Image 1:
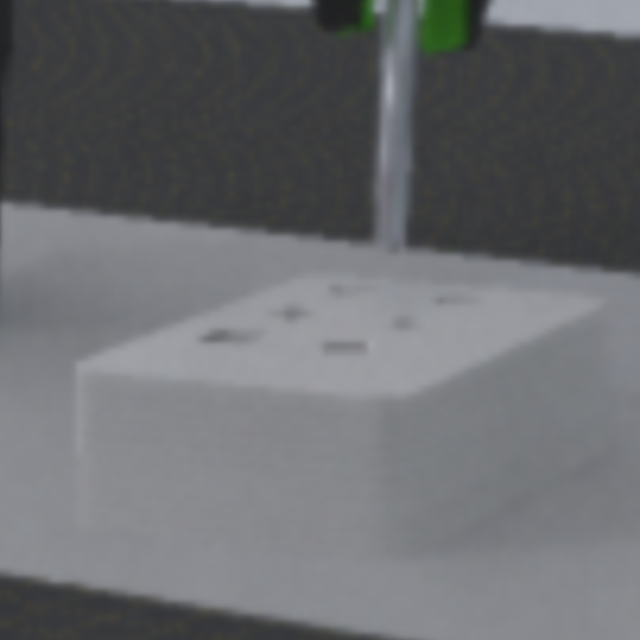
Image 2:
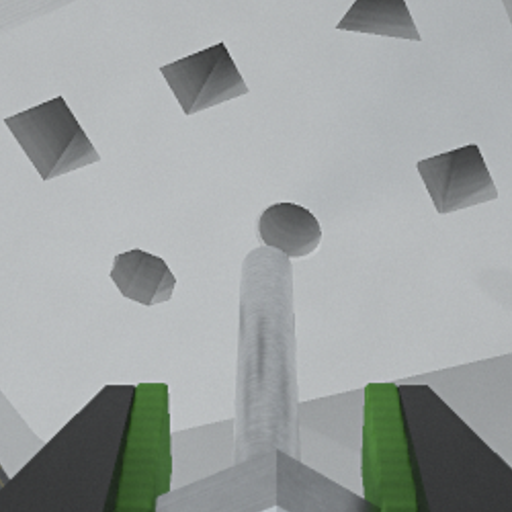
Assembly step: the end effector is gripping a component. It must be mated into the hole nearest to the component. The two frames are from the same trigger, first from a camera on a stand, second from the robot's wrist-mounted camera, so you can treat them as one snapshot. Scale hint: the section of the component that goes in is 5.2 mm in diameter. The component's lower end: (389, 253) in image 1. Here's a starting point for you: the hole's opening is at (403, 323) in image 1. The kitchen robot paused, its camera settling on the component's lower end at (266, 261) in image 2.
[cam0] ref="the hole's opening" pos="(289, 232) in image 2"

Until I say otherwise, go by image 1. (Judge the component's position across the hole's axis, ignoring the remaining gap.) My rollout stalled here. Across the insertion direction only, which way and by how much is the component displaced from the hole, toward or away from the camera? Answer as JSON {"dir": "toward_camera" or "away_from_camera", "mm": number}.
{"dir": "away_from_camera", "mm": 2.7}
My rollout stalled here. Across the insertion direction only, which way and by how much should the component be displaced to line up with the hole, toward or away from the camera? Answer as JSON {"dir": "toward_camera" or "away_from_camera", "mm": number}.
{"dir": "toward_camera", "mm": 2.7}
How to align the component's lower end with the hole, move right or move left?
right
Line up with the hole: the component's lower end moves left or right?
right
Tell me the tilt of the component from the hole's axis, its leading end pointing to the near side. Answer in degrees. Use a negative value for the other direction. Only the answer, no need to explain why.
18.1
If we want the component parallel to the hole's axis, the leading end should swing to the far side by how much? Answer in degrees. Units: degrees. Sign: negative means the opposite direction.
18.1
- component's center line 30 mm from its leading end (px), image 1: (398, 62)
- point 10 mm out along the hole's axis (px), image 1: (402, 259)
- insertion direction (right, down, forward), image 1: [-0.01, 0.98, 0.20]
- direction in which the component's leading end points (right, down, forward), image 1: [-0.04, 0.99, -0.12]
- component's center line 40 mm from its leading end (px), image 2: (266, 477)
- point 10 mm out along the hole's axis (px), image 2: (267, 286)
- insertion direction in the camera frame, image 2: [0.24, -0.69, 0.69]
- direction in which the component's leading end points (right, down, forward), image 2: [0.00, -0.54, 0.84]
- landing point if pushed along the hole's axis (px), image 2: (289, 205)
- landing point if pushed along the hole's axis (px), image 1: (389, 319)
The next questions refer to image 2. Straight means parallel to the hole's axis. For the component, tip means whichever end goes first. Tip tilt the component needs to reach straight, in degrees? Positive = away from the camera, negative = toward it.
-16.2°
